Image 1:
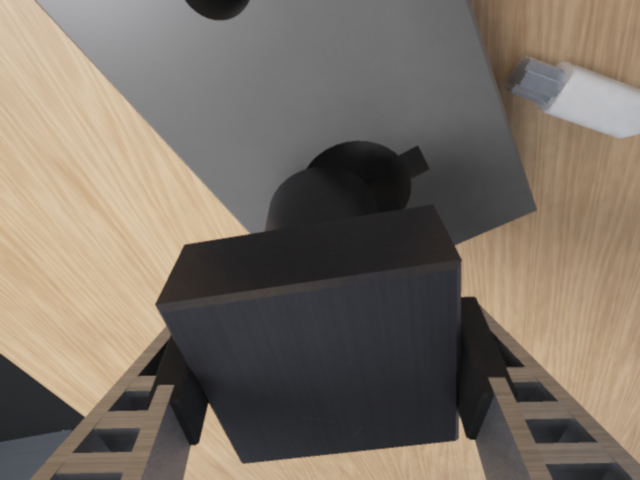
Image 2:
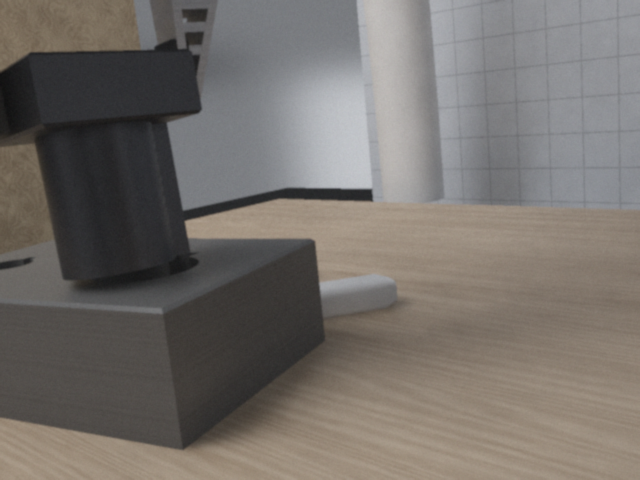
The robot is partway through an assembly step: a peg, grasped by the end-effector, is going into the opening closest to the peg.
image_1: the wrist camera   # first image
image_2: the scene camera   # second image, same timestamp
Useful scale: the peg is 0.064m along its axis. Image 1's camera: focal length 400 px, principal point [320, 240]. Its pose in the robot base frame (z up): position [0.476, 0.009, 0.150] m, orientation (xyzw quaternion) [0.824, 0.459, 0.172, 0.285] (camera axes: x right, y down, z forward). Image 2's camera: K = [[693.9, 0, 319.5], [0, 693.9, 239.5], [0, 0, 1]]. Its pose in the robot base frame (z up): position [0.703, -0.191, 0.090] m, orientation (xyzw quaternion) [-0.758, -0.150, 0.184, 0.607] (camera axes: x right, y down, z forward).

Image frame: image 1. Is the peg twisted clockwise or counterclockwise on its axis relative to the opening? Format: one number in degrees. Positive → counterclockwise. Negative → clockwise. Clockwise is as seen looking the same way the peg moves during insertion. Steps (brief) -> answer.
Across its tip, its midline runs from [261, 227] to [387, 207]
Matched to the opening, that would run from [271, 245] to [380, 187]
So it's rolled about 21° clockwise
Answer: -21

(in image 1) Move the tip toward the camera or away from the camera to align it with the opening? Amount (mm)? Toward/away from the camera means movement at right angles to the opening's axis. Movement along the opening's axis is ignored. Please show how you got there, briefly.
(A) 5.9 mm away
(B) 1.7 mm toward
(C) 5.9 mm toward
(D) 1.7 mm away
Image 1: tip at [323, 217], opening at [355, 192]
Image 2: tip at [120, 267], opening at [146, 268]
Let g be the gap along the axis, d the offset away from image 1's camera, and s the offset to the right in image 1
s ≈ -11.0 mm
In image 1 it looks 6.2 mm out along the axis: 0.54 g + 0.84 d + 0.07 s = 6.2
In image 2 it looks 1.6 mm out along the axis: 0.98 g - 0.19 d + 0.08 s = 1.6
Solving: g = 3.7 mm, d = 5.9 mm
Answer: C

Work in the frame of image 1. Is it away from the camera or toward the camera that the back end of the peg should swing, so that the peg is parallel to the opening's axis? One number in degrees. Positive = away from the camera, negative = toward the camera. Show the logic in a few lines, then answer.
Tip at [323, 217]
50 mm back along its center line: [327, 331]
If it were straight, that would be at [329, 346]
The difference has a component of 13.6 px toward the camera
At about 2.79 px/mm, that's 13.6 / 2.79 = 4.9 mm
Its back end leans asin(4.9 / 50) = 6° that way, so its tip points away from the camera
Answer: 6
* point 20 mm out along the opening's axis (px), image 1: [361, 230]
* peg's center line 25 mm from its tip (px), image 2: [105, 190]
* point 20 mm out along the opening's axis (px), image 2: [137, 210]
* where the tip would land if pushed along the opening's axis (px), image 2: [122, 278]
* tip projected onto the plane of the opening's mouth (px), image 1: [323, 211]

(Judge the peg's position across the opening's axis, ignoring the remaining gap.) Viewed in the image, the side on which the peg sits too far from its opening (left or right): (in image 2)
Left

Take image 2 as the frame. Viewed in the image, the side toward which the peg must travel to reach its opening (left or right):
Right
